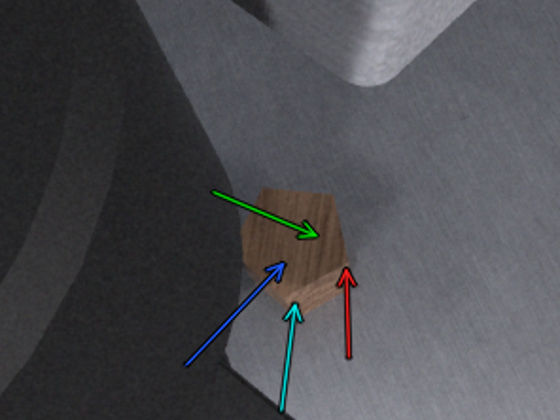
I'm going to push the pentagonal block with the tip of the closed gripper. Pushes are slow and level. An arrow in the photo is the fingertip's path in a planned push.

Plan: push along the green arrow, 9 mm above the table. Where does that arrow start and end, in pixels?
From [213, 192] to [315, 235]

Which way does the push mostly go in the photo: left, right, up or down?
right

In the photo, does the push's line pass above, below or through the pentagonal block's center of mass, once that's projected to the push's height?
Above it

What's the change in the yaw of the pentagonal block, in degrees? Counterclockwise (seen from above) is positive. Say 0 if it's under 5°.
-31
